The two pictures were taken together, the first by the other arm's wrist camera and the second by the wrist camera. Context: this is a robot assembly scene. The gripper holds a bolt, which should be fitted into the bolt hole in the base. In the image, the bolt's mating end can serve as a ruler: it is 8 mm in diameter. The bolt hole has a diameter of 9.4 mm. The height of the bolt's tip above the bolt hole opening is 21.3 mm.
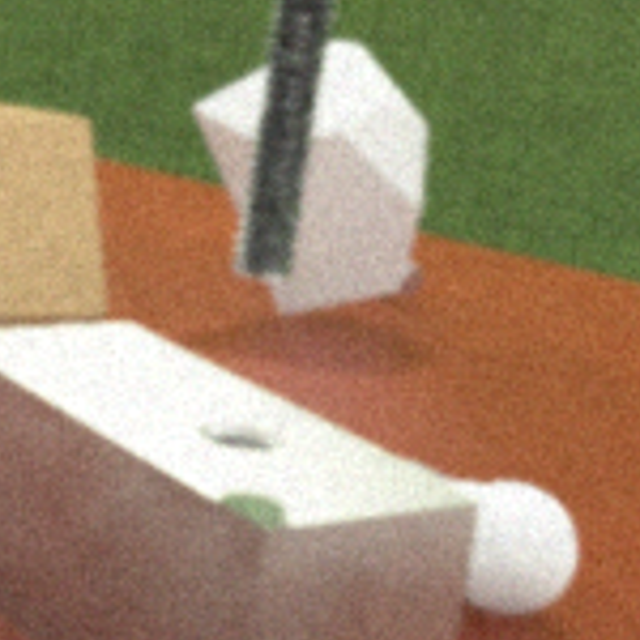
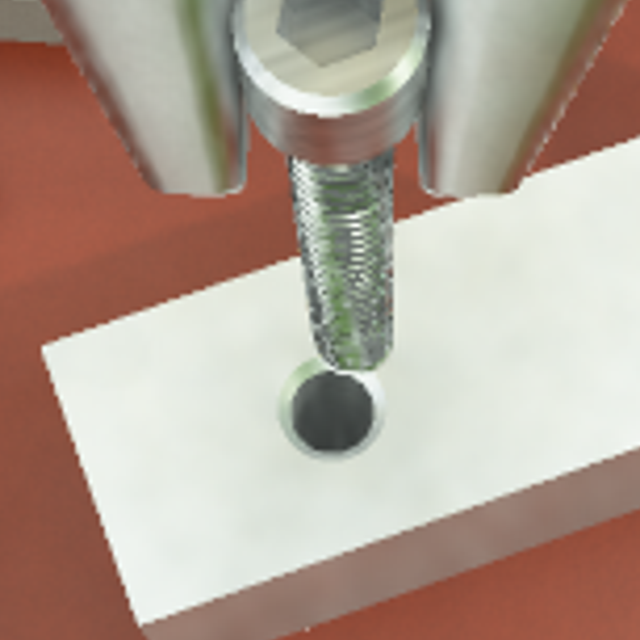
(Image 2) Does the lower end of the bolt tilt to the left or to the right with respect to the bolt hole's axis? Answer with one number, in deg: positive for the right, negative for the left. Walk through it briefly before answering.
Lower end at [353, 338]
50 mm back along its center line: [333, 53]
If it were straight, that would be at [355, 48]
The difference has a component of 21.9 px to the left
At about 15.4 px/mm, that's 21.9 / 15.4 = 1.4 mm
Its top leans asin(1.4 / 50) = 2° that way, so its lower end points to the right
=> 2
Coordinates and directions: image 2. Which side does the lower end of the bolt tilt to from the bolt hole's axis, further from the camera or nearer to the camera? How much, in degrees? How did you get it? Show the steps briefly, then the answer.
If it were straight, the bolt would be seen about 21° from end-on
It's seen about 21° from end-on
Its top leans 21 - 21 = 0°
=> 0°
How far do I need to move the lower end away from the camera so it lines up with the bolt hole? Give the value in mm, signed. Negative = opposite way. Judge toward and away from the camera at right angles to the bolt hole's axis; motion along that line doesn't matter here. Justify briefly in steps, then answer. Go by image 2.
Image 2: lower end at [353, 338], bolt hole at [332, 408]
Image 1: lower end at [261, 272], bolt hole at [241, 436]
Let g be the gap along the axis, d the offset away from image 2's camera, and s the offset to the right in image 2
s ≈ 2.3 mm
In image 2 it looks 6.5 mm out along the axis: 0.32 g + 0.95 d - 0.02 s = 6.5
In image 1 it looks 21.0 mm out along the axis: 0.95 g - 0.1 d + 0.28 s = 21.0
Solving: g = 21.4 mm, d = -0.3 mm
=> 0.3
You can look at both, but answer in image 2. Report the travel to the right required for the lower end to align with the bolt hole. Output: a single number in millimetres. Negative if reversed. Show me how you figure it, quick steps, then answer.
Lower end at [353, 338], bolt hole at [332, 408]
Gap along the axis ≈ 21.3 mm
Pushed straight in, it lands at [352, 410]
Its miss has a component of 20.6 px to the right
Scale that way ≈ 9.06 px/mm
Offset = 20.6 / 9.06 = 2.3 mm
=> -2.3
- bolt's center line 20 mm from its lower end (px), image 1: [286, 118]
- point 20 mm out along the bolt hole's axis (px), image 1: [263, 286]
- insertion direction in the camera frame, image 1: [-0.11, 0.96, 0.27]
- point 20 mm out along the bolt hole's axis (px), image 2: [329, 340]
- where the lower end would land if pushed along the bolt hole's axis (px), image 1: [238, 430]
